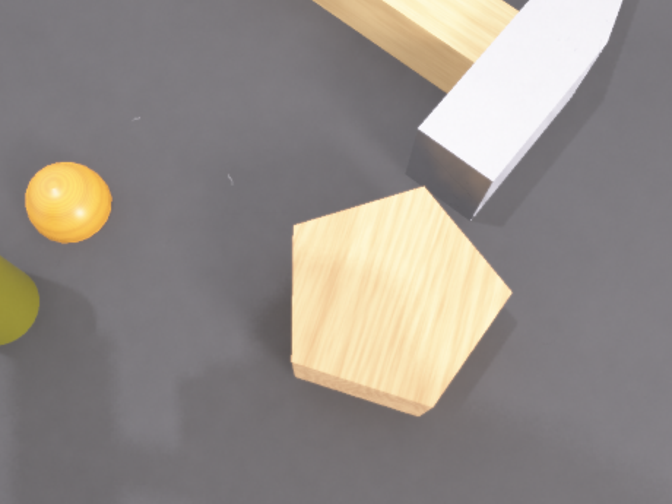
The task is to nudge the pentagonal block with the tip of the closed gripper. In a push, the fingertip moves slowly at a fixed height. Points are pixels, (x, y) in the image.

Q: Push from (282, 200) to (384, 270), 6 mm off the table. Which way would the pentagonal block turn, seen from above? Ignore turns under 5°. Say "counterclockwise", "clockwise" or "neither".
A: clockwise
